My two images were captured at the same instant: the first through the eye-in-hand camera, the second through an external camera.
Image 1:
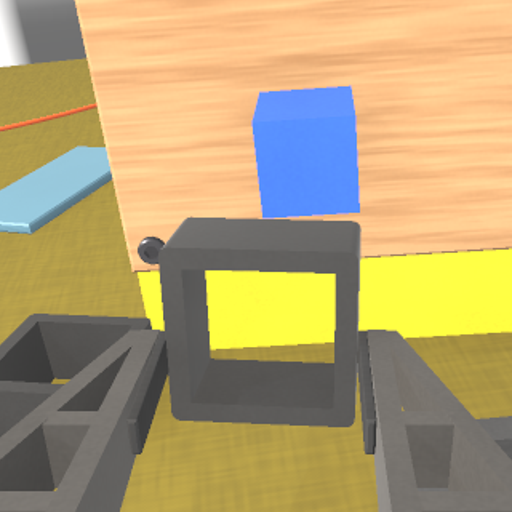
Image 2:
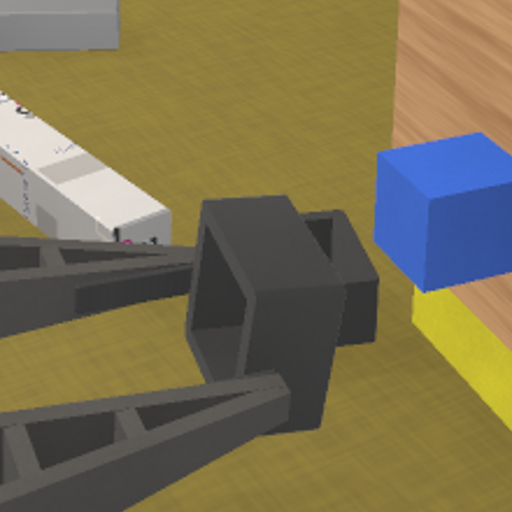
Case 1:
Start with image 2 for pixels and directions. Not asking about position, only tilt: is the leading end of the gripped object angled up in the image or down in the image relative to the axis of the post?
Down

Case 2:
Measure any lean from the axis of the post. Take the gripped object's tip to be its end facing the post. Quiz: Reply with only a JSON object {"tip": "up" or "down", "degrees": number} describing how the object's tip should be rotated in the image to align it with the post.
{"tip": "up", "degrees": 7}

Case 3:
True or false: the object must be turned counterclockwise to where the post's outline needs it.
True

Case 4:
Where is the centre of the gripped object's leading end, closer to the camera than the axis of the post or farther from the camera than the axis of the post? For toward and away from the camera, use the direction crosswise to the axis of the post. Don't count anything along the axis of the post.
Farther

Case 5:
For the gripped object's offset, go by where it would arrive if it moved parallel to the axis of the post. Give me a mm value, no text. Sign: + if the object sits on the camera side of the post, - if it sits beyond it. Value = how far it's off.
-15.9
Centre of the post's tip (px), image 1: (307, 168)
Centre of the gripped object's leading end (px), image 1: (273, 301)
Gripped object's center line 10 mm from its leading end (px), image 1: (264, 326)
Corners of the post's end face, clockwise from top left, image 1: (251, 122), (355, 115), (360, 212), (262, 218)
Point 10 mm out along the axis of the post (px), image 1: (306, 190)
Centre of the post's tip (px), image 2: (400, 221)
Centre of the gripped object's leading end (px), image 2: (302, 308)
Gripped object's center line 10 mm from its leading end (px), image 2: (246, 313)
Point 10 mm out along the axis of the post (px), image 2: (344, 233)
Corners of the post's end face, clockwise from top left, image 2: (377, 151), (429, 199), (423, 293), (373, 241)
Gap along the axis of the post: 13.8 mm
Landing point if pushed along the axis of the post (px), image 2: (375, 291)
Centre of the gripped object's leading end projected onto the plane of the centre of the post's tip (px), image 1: (276, 264)
